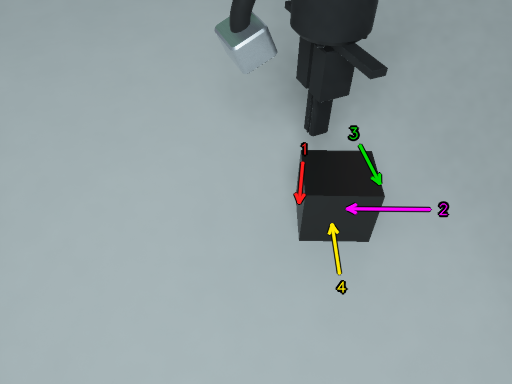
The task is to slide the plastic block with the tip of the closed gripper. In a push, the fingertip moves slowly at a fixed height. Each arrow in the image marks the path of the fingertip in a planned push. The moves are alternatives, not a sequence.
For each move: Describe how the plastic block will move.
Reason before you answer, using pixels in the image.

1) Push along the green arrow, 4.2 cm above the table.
Center of mass: (335, 196)
Path: (360, 145) to (379, 183)
Looking along the push, its line passes 2.9 cm left of the center of mass.
Pushing on the left turns it clockwise.
Answer: It slides, and turns clockwise by about 40° (seen from above).

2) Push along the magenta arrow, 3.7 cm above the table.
Center of mass: (335, 196)
Path: (429, 209) to (347, 208)
Looking along the push, its line passes 2.2 cm left of the center of mass.
Pushing on the left turns it clockwise.
Answer: It slides, and turns clockwise by about 35° (seen from above).
